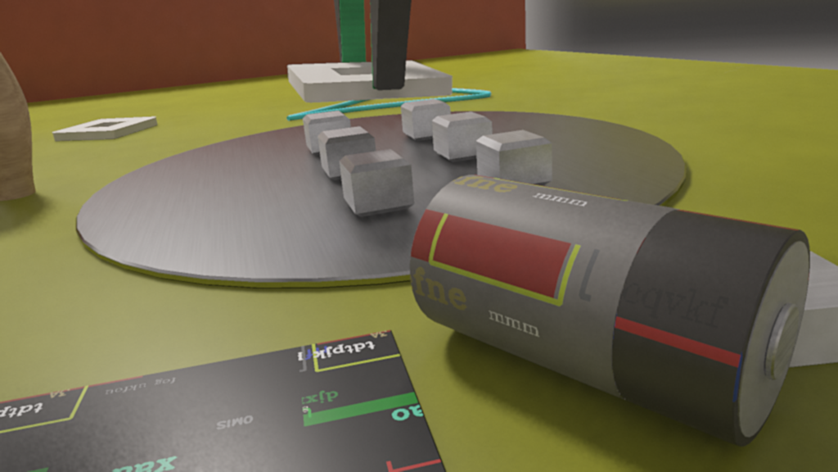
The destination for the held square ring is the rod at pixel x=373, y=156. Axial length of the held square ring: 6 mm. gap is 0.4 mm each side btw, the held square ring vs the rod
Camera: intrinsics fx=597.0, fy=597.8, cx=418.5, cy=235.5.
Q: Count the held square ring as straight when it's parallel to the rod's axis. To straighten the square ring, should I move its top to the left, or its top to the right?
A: Top to the left
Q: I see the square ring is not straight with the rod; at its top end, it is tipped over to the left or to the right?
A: It is tipped to the right.
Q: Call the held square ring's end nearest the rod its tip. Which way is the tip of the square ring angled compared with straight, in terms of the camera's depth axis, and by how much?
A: Away from the camera, 2°
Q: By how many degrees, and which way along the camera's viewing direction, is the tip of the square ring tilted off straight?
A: 2° away from the camera
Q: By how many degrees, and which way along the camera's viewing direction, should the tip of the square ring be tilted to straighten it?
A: 2° toward the camera
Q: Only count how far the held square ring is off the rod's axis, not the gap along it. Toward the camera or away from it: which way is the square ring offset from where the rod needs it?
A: Away
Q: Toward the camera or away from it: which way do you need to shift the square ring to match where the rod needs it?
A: Toward
